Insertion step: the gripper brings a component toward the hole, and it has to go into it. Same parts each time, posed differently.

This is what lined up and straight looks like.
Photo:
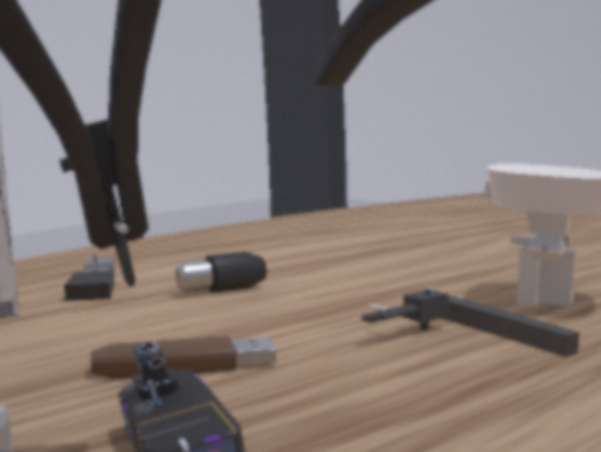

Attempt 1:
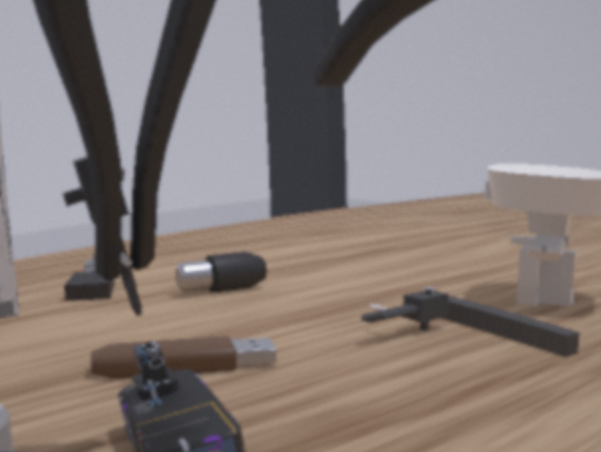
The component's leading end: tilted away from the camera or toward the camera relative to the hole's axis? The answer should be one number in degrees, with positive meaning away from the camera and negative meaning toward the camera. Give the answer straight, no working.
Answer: 0

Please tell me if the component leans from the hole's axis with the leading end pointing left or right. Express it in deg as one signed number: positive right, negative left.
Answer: 2
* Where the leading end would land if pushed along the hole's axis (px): [146, 347]
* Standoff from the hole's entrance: 8 mm

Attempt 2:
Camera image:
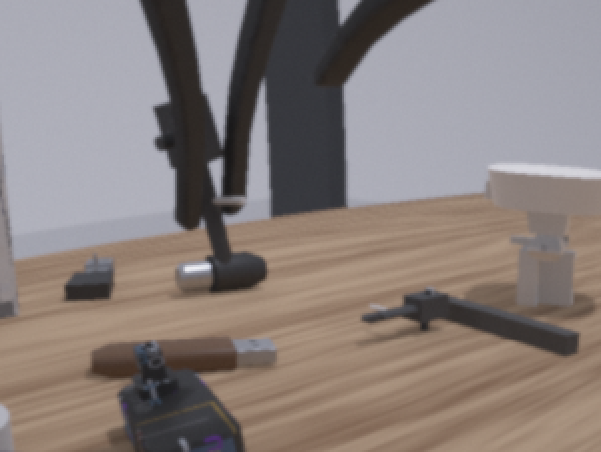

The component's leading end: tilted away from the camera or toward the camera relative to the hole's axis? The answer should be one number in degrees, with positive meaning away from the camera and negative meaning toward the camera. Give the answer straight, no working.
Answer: 3

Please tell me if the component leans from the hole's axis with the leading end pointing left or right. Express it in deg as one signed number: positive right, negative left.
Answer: 3
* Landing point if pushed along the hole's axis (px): [238, 329]
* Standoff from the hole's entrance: 16 mm

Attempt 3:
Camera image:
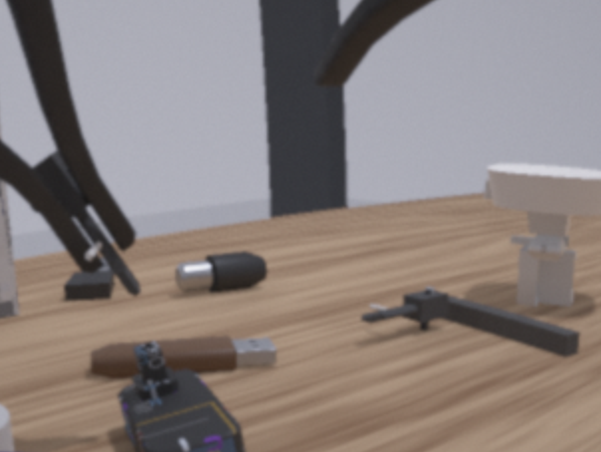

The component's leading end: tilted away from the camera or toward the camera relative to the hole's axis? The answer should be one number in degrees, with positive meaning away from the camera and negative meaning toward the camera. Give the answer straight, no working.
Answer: -4

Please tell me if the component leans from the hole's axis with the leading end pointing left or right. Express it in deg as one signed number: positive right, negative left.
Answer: 21
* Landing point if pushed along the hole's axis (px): [150, 341]
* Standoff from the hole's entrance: 12 mm

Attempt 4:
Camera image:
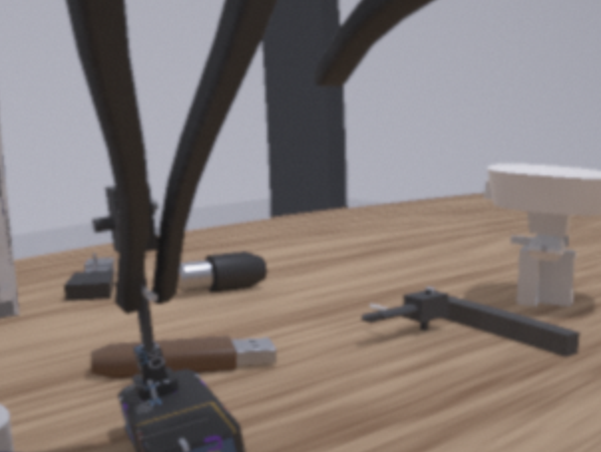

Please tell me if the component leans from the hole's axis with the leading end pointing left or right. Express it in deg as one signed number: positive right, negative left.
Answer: -6
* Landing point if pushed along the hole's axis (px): [149, 350]
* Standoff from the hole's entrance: 0 mm

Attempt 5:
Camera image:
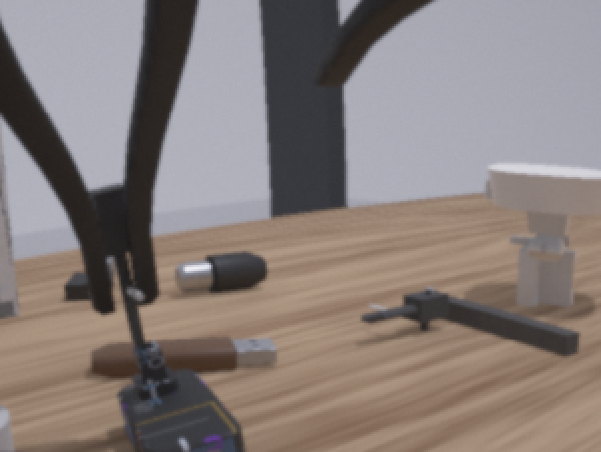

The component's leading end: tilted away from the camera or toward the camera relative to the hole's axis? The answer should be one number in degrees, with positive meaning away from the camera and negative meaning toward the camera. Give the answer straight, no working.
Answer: 0

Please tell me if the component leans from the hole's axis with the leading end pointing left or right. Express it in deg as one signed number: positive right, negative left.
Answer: -2
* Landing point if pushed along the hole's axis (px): [140, 348]
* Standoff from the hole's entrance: 0 mm

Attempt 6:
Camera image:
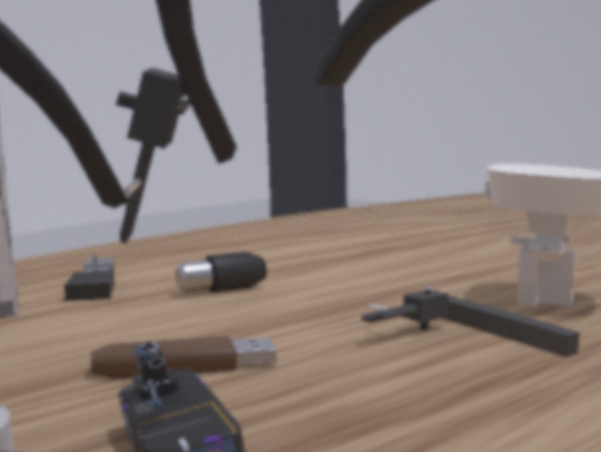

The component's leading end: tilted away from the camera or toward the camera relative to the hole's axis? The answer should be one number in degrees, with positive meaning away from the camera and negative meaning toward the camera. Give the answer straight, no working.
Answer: 13

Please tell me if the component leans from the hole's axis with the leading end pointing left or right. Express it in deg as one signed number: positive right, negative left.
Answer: -26
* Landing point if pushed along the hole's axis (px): [151, 353]
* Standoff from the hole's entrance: 26 mm

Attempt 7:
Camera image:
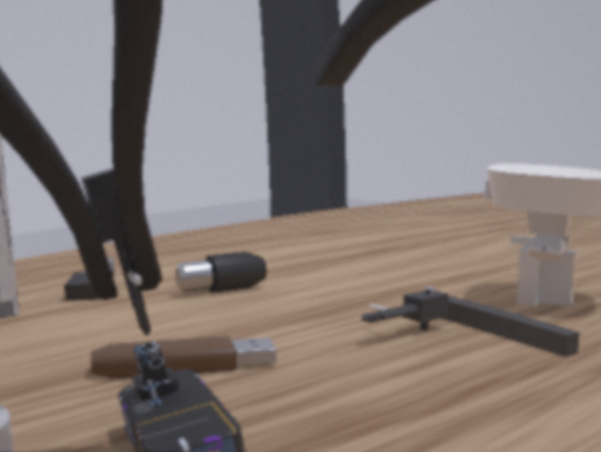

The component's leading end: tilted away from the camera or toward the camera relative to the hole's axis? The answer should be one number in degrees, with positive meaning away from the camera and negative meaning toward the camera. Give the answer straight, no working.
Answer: -1

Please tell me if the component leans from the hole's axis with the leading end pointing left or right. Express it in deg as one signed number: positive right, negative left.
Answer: 2
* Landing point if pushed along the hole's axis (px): [151, 351]
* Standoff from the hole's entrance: 4 mm
